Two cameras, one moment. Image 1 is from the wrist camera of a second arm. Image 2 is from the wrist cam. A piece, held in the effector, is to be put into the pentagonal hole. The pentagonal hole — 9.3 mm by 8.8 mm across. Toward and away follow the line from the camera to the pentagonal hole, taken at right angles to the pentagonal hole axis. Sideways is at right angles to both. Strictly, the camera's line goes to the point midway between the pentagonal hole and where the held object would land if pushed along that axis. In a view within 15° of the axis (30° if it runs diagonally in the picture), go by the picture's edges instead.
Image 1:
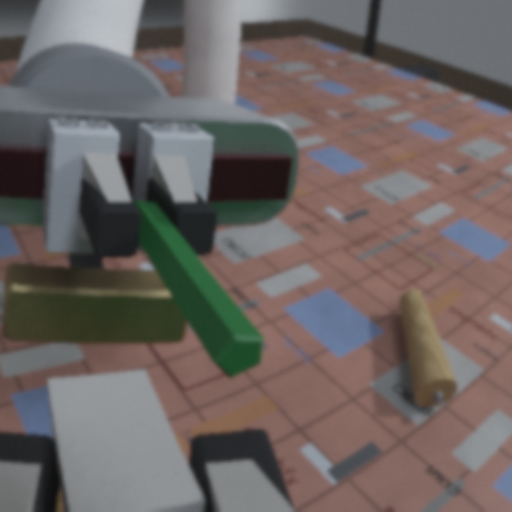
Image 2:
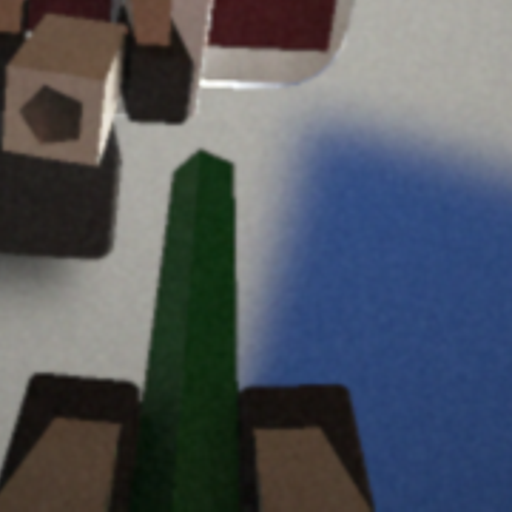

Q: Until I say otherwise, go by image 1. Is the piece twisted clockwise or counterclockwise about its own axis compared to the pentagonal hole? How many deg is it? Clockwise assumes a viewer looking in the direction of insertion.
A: 1° clockwise
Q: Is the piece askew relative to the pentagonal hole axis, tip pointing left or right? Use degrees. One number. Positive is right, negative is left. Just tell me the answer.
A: 0
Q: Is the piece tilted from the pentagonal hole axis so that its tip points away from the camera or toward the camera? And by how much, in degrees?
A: 2° away
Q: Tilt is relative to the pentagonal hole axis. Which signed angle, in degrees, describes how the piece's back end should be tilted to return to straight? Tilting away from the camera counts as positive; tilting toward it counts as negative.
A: +2°
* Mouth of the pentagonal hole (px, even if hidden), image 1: [98, 409]
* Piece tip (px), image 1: [242, 357]
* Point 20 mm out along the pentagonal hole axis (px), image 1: [79, 339]
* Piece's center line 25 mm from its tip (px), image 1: [189, 284]
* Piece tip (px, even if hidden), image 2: [205, 174]
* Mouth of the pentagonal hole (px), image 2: [53, 116]
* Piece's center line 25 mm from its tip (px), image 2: [199, 280]
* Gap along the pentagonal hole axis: 0 mm
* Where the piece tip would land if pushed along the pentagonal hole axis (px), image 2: [205, 173]
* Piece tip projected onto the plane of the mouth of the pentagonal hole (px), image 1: [242, 358]
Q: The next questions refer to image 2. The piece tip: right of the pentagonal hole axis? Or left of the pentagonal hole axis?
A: Right
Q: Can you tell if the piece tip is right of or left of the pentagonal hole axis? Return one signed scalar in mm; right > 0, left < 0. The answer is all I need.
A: 22
